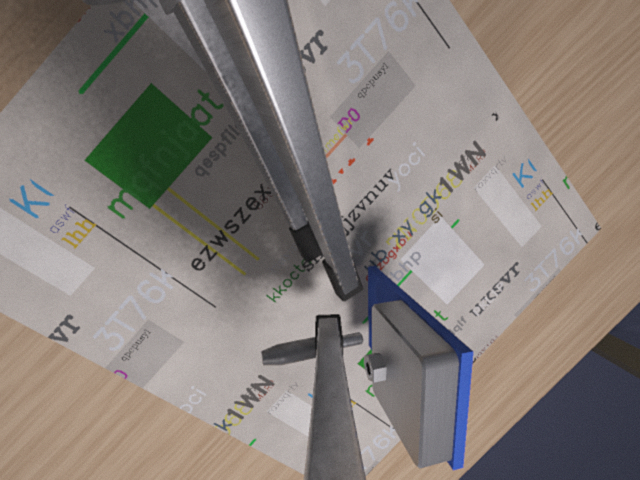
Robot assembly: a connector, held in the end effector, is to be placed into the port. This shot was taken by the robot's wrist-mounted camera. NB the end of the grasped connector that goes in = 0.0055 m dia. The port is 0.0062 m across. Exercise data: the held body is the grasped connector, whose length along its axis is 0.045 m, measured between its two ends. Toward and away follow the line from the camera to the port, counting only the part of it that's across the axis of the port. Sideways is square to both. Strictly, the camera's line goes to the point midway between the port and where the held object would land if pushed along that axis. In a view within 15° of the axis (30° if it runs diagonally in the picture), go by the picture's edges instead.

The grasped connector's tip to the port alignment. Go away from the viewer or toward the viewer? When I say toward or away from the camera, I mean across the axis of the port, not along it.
away

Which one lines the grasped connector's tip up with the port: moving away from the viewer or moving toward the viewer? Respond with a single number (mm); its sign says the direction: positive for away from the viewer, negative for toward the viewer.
7.7

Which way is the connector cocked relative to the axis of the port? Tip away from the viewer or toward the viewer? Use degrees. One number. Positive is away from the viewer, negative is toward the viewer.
2

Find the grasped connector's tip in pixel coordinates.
(361, 337)

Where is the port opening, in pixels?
(368, 368)

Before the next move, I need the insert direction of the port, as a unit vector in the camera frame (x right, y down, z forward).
[0.97, -0.11, 0.22]

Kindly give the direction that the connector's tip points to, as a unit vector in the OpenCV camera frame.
[0.96, -0.12, 0.26]

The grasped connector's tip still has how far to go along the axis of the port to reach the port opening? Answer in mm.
2.4 mm

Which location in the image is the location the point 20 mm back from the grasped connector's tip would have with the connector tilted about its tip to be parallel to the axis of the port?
(318, 345)

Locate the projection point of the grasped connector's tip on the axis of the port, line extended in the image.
(363, 369)

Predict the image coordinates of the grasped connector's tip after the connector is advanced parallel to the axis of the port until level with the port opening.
(366, 336)
